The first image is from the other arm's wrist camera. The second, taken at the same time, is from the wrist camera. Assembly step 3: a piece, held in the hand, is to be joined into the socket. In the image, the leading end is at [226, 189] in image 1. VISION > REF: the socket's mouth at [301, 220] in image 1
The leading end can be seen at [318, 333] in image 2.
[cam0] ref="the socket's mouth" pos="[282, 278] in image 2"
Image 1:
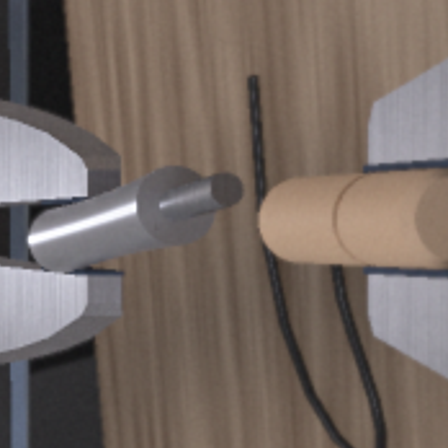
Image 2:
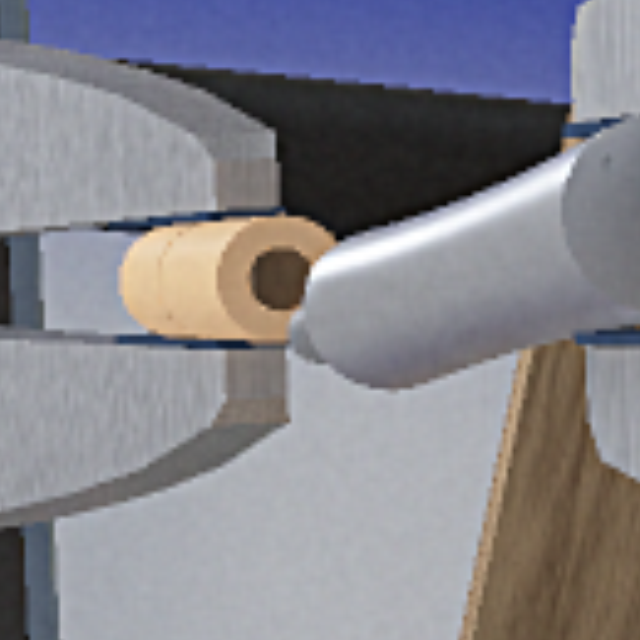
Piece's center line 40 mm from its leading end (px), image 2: [596, 239]

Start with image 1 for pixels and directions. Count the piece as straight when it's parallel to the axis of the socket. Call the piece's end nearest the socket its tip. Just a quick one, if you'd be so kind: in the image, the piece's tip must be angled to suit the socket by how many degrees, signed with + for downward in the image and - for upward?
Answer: +7.2°

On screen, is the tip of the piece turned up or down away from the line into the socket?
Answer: up
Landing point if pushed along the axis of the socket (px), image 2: [257, 331]

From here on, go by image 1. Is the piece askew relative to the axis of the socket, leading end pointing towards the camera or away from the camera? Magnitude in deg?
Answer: Away, 0.8 degrees

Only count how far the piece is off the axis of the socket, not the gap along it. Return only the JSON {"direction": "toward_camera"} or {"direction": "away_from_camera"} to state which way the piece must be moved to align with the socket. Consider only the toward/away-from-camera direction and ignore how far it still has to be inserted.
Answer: {"direction": "away_from_camera"}

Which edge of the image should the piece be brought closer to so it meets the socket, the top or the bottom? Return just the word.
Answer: bottom

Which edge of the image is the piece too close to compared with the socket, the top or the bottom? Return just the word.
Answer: top
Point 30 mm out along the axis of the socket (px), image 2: [465, 275]
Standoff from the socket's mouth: 11.7 mm
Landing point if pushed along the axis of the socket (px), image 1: [283, 186]

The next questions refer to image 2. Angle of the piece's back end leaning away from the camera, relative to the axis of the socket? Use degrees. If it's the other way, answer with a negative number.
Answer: -1.1
